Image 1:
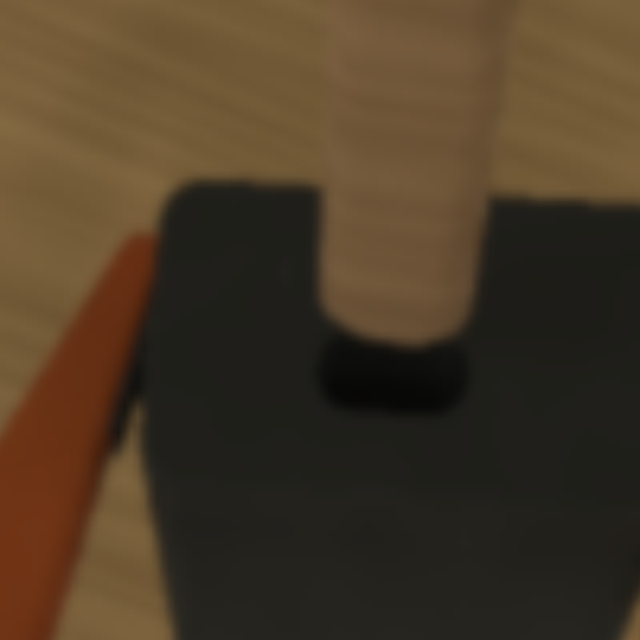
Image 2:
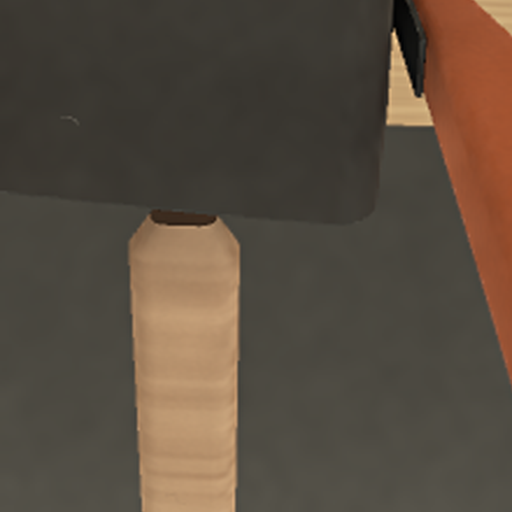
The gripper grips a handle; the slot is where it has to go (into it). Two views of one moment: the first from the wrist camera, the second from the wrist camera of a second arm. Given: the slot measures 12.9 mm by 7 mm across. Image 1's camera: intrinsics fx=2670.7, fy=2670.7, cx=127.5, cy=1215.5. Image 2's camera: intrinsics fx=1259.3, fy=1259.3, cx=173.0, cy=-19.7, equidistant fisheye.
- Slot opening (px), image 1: (392, 373)
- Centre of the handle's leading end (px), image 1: (393, 318)
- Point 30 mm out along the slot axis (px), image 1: (405, 215)
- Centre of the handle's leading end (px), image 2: (183, 215)
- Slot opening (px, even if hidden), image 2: (176, 158)
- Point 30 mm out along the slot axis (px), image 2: (180, 385)
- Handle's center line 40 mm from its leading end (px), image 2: (187, 473)
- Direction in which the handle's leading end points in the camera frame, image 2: [-0.02, -0.91, -0.42]
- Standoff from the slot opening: 7.7 mm
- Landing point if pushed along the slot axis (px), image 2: (182, 152)
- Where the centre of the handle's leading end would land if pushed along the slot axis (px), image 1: (390, 355)
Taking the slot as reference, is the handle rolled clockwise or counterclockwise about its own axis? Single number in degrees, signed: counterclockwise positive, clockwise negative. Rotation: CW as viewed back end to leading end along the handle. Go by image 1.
-6
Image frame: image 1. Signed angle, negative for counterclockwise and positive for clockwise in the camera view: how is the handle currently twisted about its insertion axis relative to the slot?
6°
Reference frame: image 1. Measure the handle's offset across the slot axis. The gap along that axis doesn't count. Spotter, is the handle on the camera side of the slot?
No
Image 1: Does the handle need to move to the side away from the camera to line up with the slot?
No
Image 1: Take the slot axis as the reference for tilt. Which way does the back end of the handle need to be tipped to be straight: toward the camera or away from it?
The back end needs to be tipped toward the camera.
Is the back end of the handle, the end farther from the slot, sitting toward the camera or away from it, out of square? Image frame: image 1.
Away from it
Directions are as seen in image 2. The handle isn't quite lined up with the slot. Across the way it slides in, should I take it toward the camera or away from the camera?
toward
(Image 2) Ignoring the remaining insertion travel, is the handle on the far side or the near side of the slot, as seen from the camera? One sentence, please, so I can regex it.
It is on the far side.
